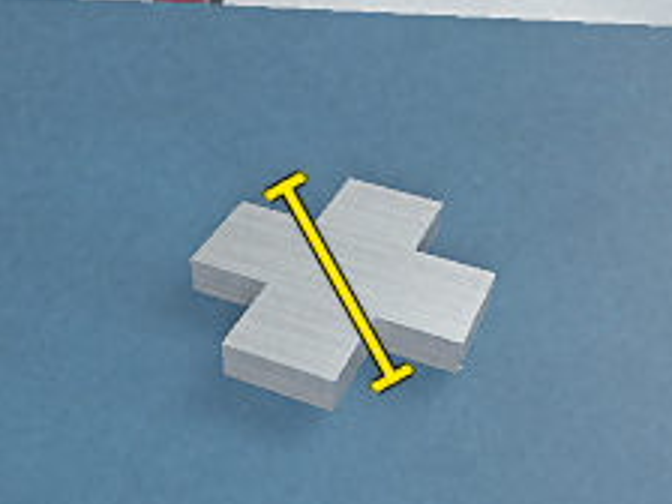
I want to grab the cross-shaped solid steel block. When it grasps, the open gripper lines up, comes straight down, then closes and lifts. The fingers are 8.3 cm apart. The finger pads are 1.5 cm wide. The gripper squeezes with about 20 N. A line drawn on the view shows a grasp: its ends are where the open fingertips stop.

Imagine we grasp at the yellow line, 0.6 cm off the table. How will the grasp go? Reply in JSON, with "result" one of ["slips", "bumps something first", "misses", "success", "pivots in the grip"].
{"result": "success"}
